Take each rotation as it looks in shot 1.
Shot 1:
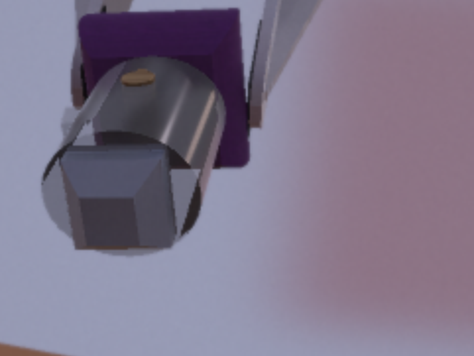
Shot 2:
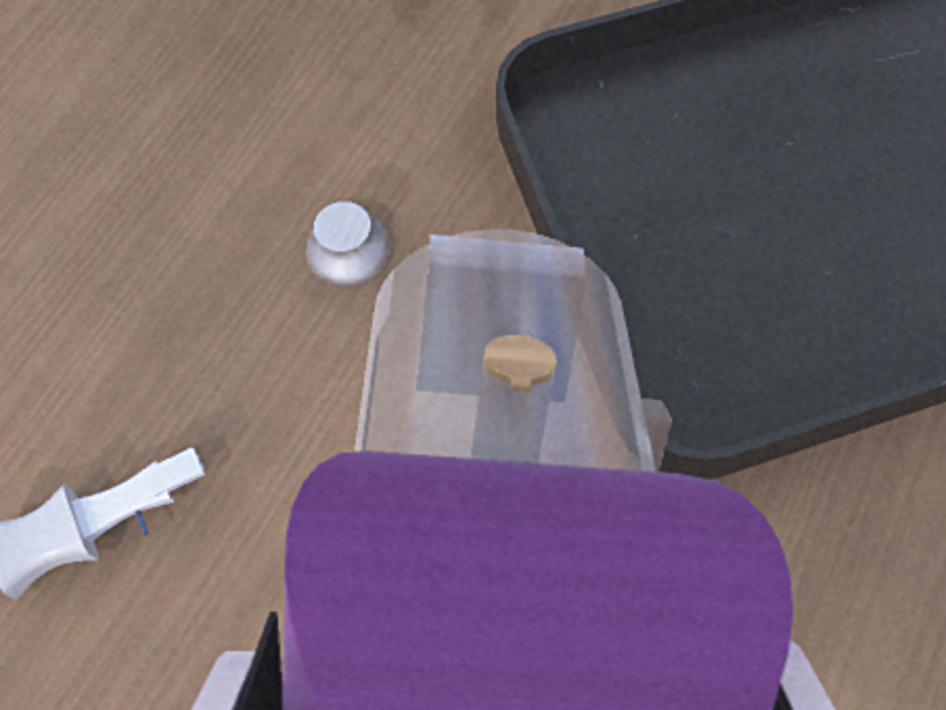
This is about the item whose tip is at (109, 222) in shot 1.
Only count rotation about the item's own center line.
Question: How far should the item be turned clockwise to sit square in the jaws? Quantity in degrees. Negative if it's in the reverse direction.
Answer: +8
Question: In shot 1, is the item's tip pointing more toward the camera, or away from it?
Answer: Toward
